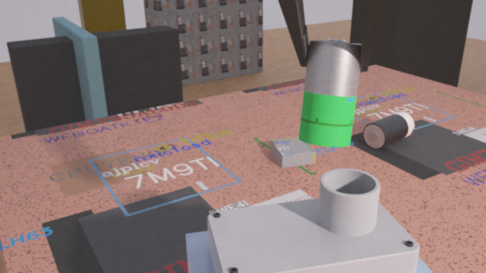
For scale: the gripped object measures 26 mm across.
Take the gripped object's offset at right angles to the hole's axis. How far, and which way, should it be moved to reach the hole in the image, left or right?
14.6 mm right
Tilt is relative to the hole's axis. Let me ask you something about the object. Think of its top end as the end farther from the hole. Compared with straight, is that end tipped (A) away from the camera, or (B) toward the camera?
A
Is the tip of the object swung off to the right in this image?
No.
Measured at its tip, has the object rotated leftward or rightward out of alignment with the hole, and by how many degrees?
Leftward, 3°
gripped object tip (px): x=324, y=141
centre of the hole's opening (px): x=349, y=181
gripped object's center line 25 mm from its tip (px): x=330, y=93
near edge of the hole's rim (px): x=349, y=194
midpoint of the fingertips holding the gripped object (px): x=334, y=64
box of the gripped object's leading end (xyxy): [298, 136, 349, 147]
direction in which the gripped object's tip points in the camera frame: [-0.09, 0.98, 0.20]
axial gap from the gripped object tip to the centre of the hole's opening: 21.5 mm
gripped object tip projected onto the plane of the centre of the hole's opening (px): x=321, y=178
